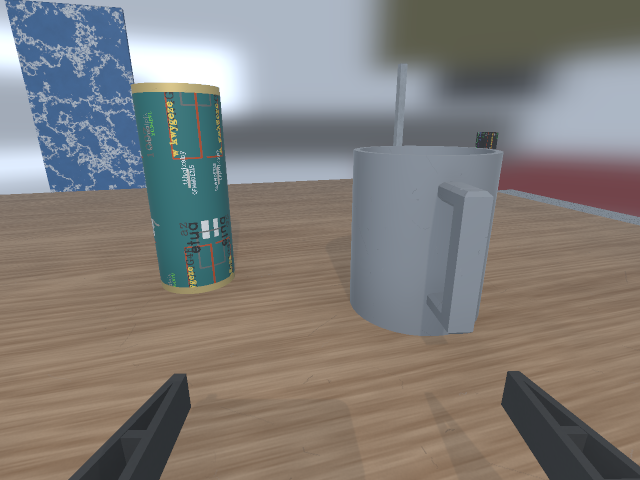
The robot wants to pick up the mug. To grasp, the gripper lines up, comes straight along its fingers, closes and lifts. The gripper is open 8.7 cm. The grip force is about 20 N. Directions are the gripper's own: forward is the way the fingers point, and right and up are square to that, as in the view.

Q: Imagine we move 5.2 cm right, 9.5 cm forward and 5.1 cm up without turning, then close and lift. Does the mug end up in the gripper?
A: No

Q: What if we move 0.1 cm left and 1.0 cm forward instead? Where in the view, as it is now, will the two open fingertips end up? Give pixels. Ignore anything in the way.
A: (197, 367) and (486, 365)

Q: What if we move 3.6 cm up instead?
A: (171, 267) and (527, 265)
